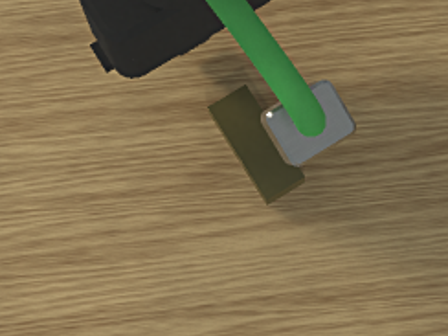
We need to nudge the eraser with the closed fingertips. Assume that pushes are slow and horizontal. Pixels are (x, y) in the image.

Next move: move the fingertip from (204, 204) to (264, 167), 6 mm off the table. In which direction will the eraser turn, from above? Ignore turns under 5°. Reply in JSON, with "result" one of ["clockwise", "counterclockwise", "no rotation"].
{"result": "counterclockwise"}
